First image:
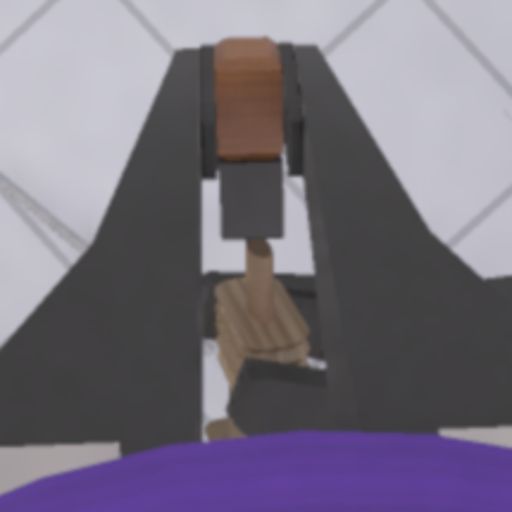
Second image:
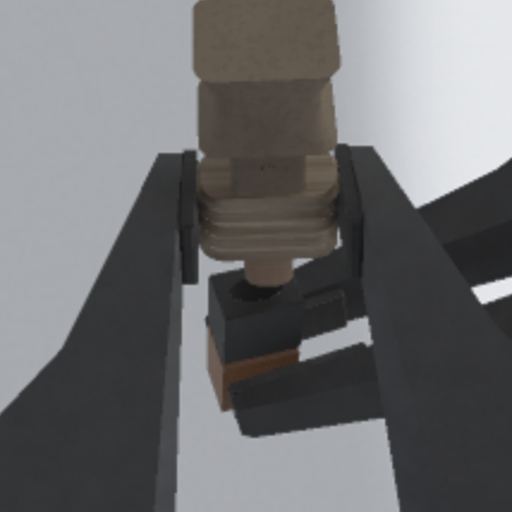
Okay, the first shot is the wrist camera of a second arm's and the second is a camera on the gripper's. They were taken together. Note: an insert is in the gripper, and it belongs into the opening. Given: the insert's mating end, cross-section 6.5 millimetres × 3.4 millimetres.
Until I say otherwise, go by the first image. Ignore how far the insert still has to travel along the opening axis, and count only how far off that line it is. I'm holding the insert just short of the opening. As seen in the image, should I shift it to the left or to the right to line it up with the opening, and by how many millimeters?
To the left, 1 mm

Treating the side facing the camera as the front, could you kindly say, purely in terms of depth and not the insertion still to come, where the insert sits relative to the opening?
In front of it

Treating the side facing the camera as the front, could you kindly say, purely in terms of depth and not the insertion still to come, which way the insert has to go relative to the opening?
Toward the back

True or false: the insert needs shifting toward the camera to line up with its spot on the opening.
False

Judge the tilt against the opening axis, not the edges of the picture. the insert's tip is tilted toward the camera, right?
yes

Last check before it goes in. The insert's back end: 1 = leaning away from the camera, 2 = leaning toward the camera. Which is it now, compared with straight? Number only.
1
